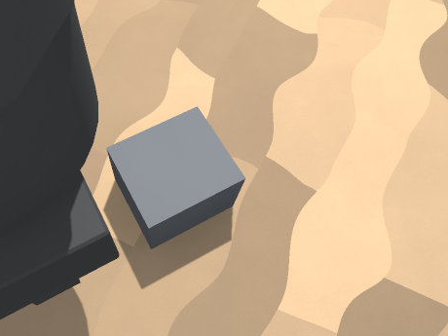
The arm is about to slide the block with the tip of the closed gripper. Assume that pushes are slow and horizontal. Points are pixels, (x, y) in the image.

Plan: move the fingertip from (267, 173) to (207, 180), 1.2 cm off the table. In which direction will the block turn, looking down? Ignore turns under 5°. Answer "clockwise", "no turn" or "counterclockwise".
no turn
